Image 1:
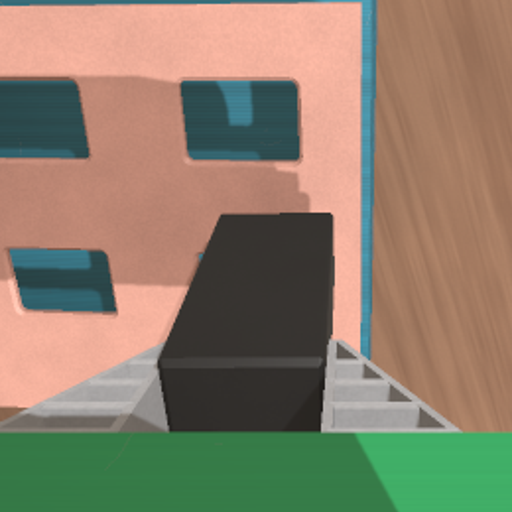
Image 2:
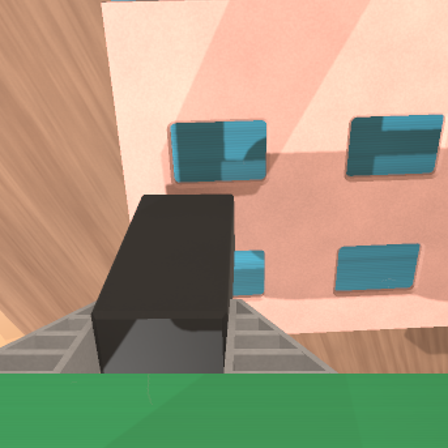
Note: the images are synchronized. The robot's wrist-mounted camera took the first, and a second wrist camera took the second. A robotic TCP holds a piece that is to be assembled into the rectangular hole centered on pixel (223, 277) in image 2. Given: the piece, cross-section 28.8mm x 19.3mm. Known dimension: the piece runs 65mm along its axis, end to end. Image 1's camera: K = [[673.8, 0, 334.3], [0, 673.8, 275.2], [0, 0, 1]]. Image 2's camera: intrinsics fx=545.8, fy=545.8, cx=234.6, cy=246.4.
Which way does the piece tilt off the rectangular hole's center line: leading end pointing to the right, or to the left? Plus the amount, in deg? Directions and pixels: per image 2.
4° right
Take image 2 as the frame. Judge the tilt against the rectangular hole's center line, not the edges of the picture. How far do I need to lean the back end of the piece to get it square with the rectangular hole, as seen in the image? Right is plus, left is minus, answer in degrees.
4°
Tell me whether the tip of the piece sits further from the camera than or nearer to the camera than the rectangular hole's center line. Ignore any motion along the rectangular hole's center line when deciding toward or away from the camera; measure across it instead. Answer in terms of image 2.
nearer
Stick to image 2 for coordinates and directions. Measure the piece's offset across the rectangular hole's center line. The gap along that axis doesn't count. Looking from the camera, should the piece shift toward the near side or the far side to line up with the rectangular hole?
Far side
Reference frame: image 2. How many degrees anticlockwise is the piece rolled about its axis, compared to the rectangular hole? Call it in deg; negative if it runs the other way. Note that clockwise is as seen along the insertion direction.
0
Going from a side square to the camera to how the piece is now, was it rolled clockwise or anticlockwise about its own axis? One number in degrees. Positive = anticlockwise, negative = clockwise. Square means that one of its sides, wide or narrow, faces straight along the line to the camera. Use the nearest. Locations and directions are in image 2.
14
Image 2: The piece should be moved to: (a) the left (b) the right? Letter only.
b
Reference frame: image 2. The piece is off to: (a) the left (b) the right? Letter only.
a
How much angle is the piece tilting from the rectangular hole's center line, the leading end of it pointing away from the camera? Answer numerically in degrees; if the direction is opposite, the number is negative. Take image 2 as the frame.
3
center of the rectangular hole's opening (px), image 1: (239, 123)
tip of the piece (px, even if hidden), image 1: (278, 245)
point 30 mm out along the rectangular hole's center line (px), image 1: (208, 154)
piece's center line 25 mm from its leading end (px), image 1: (268, 293)
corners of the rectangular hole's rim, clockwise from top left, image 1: (176, 81), (296, 81), (299, 163), (185, 162)
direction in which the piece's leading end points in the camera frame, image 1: [0.02, -0.47, 0.88]
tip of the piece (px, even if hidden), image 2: (189, 220)
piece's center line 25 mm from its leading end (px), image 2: (181, 259)
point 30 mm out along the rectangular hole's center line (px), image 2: (227, 330)
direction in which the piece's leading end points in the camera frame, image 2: [0.02, -0.47, 0.88]
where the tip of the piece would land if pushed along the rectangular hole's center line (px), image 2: (190, 206)
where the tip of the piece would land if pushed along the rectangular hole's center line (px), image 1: (285, 231)
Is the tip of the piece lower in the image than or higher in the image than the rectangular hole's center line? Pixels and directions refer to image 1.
lower
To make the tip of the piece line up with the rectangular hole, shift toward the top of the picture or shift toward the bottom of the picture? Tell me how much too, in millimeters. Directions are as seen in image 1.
29.2 mm up
